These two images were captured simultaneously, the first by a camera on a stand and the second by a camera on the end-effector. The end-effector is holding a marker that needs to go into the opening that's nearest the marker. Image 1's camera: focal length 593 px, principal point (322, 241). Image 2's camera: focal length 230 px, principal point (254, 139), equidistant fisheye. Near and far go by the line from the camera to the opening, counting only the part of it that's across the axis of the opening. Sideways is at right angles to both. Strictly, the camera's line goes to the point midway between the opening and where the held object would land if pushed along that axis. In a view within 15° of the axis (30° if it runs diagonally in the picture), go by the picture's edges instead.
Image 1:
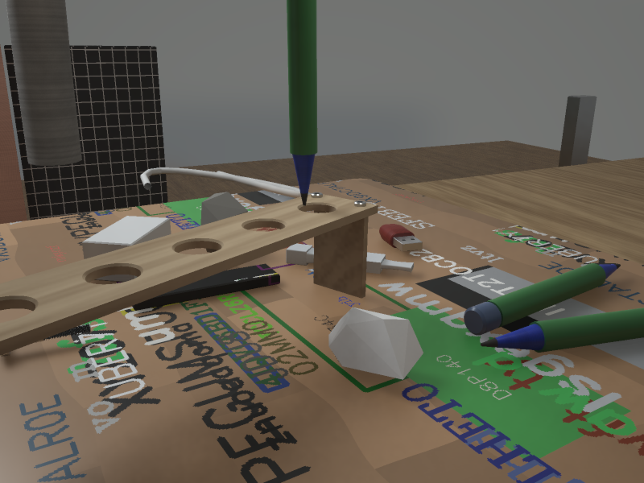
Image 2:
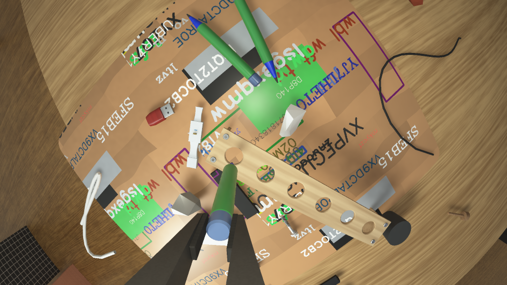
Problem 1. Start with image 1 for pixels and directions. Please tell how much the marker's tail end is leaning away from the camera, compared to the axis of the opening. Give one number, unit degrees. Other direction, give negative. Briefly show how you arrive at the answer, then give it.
If it were straight, the marker would be seen about 75° from end-on
It's seen about 73° from end-on
Its tail end leans 75 - 73 = 2° toward the camera, so its leading end points away from the camera
Final answer: -2
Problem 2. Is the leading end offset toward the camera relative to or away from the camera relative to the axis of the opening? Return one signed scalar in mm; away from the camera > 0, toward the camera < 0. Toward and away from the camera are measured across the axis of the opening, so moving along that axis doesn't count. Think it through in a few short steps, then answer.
Image 1: leading end at (304, 205), opening at (317, 207)
Image 2: leading end at (232, 162), opening at (233, 156)
Let g be the gap along the axis, d the offset away from image 1's camera, and s the offset to the right in image 1
s ≈ -5.6 mm
In image 1 it looks 0.9 mm out along the axis: 0.97 g + 0.26 d = 0.9
In image 2 it looks 0.3 mm across the axis (right is positive): -0.87 d - 0.49 s = 0.3
Solving: g = 0.2 mm, d = 2.8 mm
Final answer: 2.8
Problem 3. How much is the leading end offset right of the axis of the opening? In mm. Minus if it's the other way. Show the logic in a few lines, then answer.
Leading end at (304, 205), opening at (317, 207)
Gap along the axis ≈ 0.2 mm
Pushed straight in, it lands at (304, 205)
Its miss has a component of 13.4 px left
Scale that way ≈ 2.4 px/mm
Offset = 13.4 / 2.4 = 5.6 mm
Final answer: -5.6
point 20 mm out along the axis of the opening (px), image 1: (318, 159)
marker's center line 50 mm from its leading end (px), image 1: (302, 82)
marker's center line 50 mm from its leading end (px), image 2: (227, 183)
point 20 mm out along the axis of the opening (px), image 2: (231, 162)
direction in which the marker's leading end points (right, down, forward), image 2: [-0.04, -0.18, 0.98]
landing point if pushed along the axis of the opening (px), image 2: (232, 162)
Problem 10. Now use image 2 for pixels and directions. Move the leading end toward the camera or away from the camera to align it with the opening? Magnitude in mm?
toward, 6.2 mm
